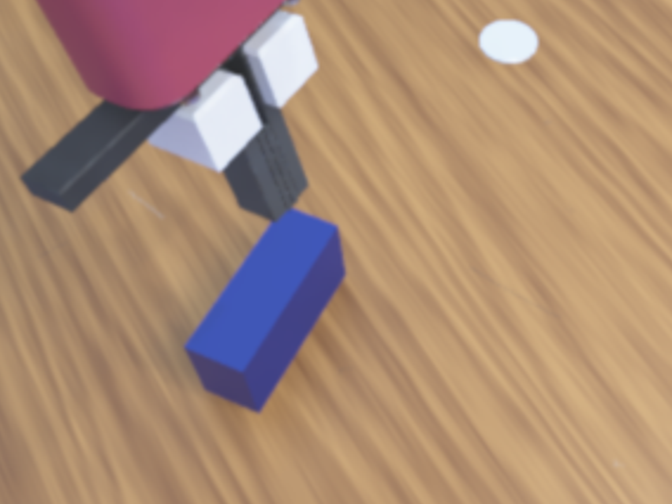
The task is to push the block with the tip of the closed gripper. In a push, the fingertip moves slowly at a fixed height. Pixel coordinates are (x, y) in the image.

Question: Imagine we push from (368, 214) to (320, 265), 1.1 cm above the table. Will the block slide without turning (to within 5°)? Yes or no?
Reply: Yes
